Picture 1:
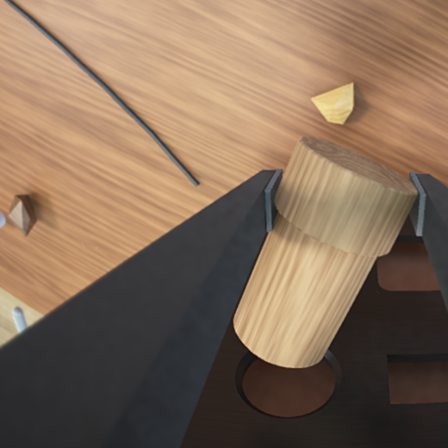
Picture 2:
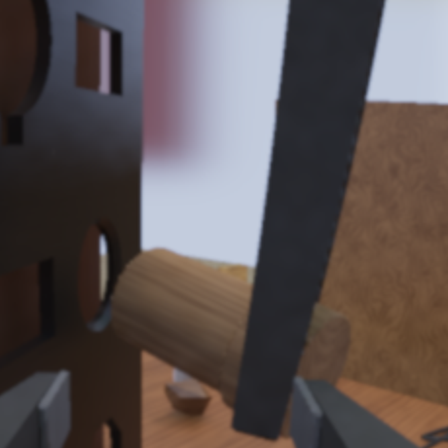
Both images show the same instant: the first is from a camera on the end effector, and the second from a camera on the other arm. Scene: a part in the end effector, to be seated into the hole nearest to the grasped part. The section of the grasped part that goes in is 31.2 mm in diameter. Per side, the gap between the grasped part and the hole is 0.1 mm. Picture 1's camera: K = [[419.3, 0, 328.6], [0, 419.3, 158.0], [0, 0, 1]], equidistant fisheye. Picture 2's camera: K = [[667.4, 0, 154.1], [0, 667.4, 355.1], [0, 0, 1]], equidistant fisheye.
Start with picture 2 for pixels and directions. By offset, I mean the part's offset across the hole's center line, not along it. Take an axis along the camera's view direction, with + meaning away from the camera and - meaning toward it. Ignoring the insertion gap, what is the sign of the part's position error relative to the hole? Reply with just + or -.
+
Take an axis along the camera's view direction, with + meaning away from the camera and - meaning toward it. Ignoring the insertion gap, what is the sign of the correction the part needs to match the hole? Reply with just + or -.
-
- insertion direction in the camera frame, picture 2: [-0.95, -0.10, 0.29]
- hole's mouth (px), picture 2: [101, 274]
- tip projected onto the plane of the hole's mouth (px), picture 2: [105, 290]
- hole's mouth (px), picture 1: [288, 374]
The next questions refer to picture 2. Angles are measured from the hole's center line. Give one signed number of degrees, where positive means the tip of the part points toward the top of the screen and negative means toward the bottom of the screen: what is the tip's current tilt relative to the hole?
17
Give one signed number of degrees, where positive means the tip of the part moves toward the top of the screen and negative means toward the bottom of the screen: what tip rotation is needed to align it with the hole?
-17
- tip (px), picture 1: [277, 338]
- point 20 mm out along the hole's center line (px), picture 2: [163, 278]
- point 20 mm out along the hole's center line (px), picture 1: [284, 335]
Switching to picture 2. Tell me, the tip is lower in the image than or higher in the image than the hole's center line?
lower
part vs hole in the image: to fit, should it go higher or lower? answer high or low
high
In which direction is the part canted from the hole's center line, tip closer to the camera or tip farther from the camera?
farther
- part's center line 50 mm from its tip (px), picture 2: [277, 358]
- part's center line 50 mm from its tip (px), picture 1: [341, 203]
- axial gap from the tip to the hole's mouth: 12.2 mm
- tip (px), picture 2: [142, 292]
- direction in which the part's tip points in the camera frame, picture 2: [-0.74, -0.40, 0.54]
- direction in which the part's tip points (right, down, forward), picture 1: [-0.40, 0.90, 0.17]
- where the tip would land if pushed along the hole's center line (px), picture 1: [280, 361]
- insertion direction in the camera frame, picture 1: [-0.01, 0.92, 0.39]
